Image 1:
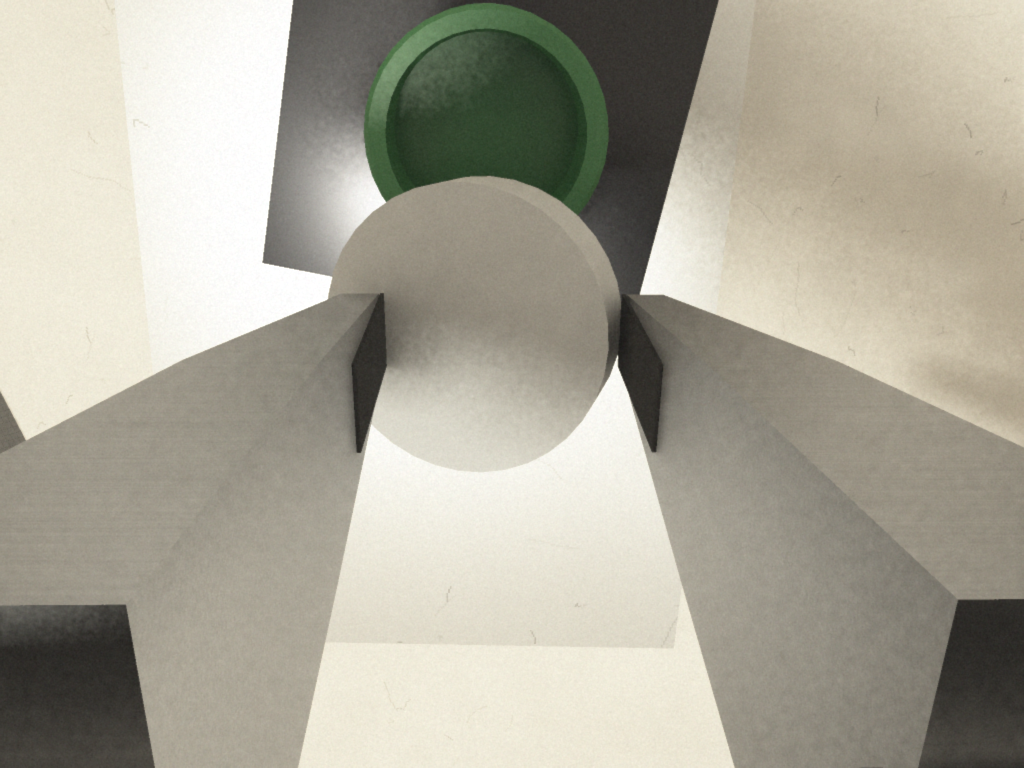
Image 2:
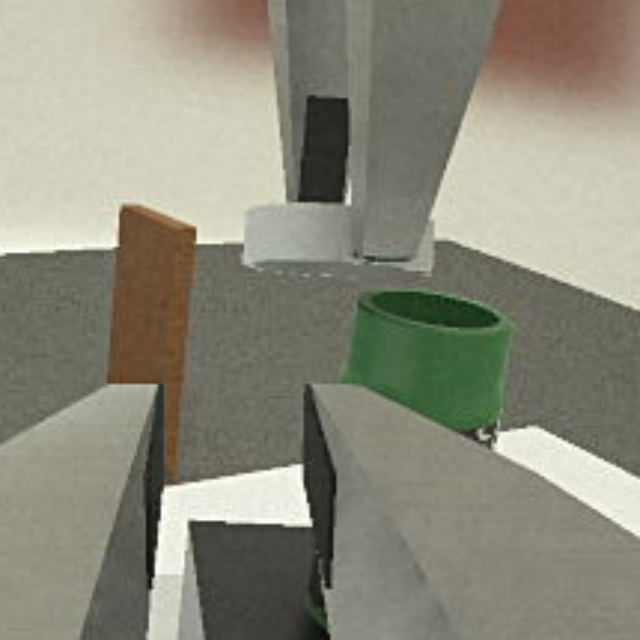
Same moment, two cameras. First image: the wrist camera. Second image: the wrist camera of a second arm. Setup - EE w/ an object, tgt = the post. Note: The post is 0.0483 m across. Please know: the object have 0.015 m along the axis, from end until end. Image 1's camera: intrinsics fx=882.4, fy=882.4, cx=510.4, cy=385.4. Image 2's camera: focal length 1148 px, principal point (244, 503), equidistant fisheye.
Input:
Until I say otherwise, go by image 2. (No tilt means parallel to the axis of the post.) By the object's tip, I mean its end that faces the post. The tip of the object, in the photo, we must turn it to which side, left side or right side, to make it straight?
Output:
left
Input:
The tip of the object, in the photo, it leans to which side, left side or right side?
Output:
right
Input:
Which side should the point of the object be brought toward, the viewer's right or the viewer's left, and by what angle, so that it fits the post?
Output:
The viewer's left, 5°
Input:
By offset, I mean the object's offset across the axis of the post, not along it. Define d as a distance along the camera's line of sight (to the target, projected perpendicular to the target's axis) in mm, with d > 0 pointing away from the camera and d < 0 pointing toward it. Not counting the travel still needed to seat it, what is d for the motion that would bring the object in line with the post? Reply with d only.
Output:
15
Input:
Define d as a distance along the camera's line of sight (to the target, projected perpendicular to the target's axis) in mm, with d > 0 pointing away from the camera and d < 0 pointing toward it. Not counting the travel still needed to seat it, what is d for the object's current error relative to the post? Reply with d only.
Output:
-15
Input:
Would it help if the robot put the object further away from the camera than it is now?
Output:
Yes
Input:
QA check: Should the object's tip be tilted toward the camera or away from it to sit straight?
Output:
The tip should be tilted 17° away from the camera.
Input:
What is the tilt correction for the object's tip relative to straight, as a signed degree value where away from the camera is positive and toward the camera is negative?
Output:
+17°
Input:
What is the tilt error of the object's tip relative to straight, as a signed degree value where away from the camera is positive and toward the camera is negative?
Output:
-17°
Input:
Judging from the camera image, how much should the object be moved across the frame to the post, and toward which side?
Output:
30 mm toward the right
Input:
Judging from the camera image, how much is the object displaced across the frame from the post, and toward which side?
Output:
30 mm toward the left
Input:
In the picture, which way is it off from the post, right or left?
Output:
left
